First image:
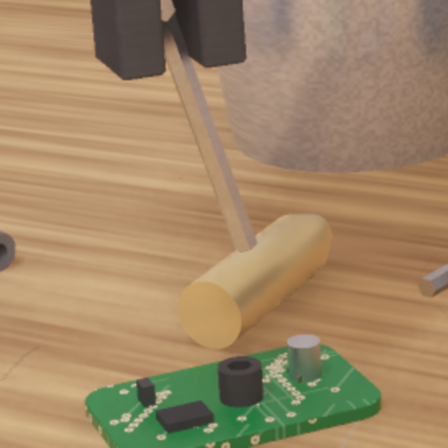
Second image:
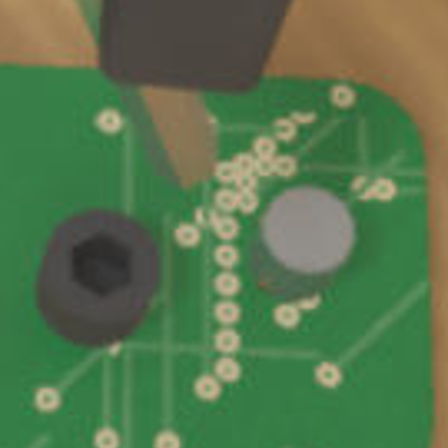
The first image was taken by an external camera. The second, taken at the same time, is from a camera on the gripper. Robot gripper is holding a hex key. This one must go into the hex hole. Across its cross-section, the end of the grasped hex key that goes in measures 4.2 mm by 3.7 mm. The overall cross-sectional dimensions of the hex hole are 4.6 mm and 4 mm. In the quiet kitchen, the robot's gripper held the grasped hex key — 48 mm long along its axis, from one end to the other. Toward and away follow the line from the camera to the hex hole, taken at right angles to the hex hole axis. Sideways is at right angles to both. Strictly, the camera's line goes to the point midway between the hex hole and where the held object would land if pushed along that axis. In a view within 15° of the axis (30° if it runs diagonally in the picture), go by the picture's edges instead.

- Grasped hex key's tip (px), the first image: [246, 246]
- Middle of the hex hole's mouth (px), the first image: [239, 365]
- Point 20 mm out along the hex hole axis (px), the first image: [232, 257]
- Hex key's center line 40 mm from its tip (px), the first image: [171, 39]
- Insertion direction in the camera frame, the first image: [0.07, 0.97, 0.24]
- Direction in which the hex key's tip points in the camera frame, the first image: [0.32, 0.89, 0.32]
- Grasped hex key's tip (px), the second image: [186, 157]
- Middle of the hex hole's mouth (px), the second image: [102, 264]
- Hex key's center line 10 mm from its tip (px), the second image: [160, 96]
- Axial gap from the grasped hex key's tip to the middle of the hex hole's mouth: 21 mm
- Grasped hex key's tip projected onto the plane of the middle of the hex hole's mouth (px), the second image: [143, 269]
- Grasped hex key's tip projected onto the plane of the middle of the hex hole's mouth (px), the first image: [254, 362]
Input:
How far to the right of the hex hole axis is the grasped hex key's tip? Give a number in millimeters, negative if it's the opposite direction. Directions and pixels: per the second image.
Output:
+3
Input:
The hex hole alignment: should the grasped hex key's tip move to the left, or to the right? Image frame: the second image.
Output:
Left
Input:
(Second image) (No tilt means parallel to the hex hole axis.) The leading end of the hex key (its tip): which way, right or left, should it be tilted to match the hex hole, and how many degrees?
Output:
Left, 15°
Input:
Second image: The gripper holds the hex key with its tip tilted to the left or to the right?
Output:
The tip is tilted to the right.
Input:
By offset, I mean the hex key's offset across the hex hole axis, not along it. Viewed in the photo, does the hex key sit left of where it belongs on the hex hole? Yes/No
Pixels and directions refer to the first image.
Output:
No
